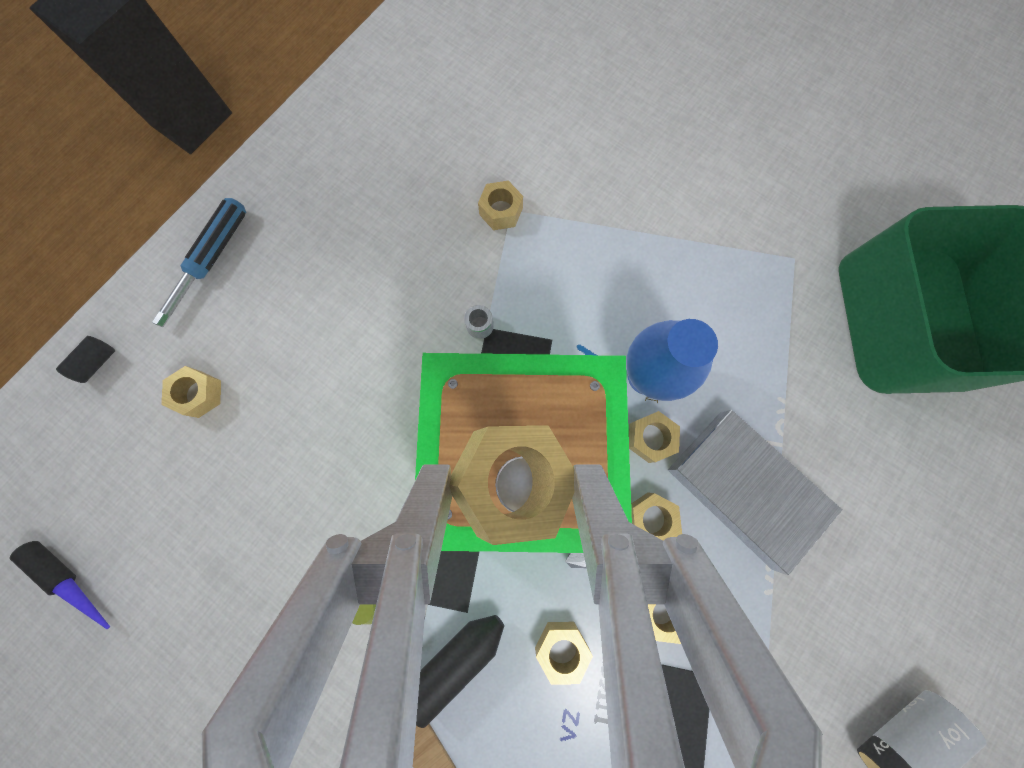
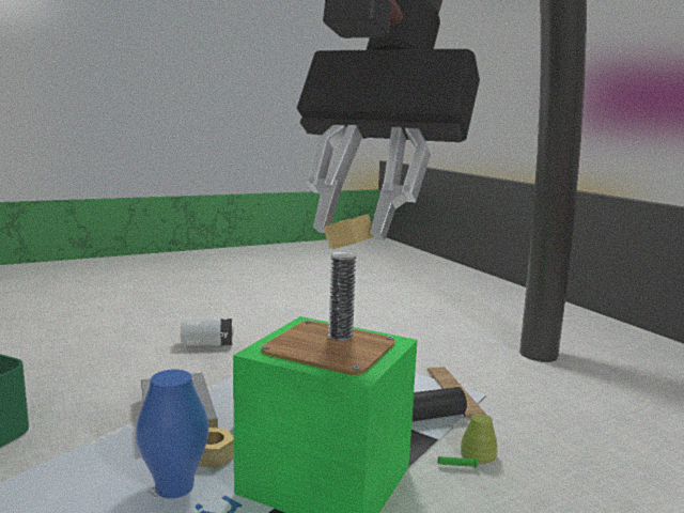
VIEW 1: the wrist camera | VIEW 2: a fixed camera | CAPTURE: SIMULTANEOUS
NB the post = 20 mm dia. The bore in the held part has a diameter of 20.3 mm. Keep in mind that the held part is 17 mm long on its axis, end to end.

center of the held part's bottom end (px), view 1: x=503, y=481
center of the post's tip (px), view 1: x=523, y=485
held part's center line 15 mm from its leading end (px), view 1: x=519, y=482
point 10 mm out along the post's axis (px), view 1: x=524, y=485
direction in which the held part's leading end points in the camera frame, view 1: [-0.34, 0.18, 0.92]
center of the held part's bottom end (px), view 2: x=351, y=242
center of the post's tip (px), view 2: x=343, y=254
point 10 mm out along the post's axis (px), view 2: x=344, y=241
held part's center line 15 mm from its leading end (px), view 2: x=346, y=223
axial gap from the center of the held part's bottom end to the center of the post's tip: 1.02 cm
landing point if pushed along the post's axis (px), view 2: x=351, y=256
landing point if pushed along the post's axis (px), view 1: x=503, y=480
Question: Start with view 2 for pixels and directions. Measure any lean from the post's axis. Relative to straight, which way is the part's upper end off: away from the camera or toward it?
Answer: Its upper end is off away from the camera.
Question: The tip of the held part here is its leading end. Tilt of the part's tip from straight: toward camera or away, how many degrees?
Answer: Toward, 9°
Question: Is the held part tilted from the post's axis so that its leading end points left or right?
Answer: right
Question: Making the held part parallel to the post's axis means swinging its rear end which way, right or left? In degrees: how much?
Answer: right, 18°
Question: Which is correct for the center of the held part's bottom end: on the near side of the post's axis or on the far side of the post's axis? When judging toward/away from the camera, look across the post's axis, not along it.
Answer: near side
